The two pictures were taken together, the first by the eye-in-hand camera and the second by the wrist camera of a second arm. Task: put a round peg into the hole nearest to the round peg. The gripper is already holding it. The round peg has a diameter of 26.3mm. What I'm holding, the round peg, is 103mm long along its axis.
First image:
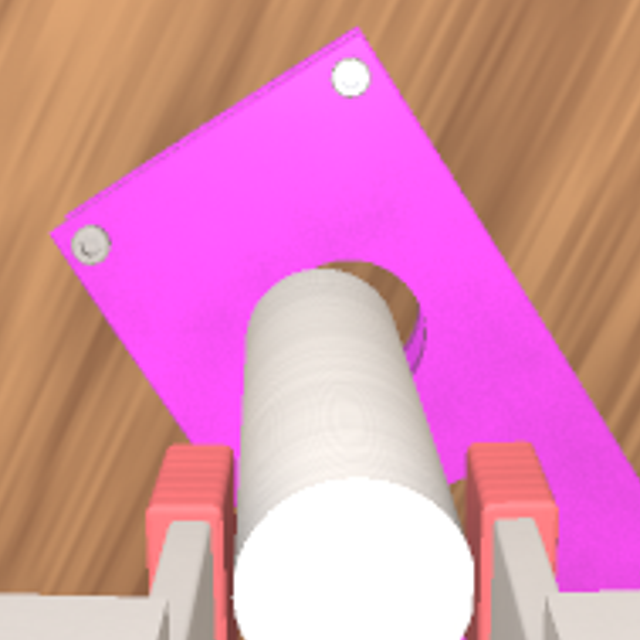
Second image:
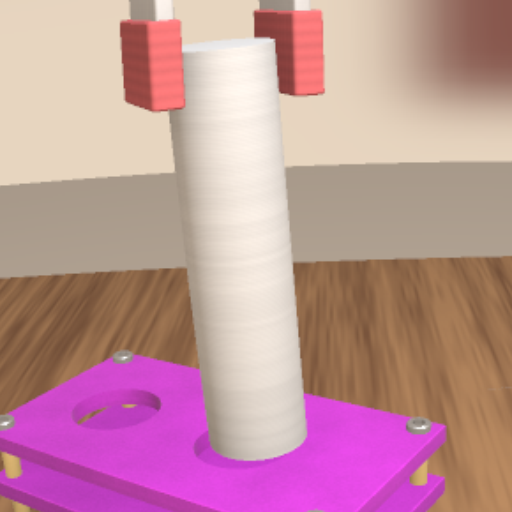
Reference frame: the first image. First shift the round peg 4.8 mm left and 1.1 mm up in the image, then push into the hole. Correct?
No. That move goes the wrong way. Shift the round peg 4.8 mm right and 1.1 mm up in the image. Then push it straight in.
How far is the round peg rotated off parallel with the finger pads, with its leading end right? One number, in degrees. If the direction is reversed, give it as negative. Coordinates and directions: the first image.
-2
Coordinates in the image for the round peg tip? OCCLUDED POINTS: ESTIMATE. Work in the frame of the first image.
[321, 342]
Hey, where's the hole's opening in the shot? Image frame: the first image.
[348, 335]
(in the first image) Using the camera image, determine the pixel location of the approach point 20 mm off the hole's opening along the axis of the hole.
[351, 367]
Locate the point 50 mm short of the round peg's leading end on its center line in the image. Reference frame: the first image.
[333, 435]
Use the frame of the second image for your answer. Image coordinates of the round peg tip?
[258, 435]
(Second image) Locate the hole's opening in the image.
[243, 443]
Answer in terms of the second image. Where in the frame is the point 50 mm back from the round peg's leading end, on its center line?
[239, 258]
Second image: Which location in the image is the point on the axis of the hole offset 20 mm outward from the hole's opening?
[237, 375]
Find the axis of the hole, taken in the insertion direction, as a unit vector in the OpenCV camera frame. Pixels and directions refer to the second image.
[0.03, 0.90, 0.43]
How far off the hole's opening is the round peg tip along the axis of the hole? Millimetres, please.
0.6 mm
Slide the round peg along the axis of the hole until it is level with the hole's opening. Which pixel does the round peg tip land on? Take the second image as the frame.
[258, 437]
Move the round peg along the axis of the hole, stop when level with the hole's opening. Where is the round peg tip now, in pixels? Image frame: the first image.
[321, 342]
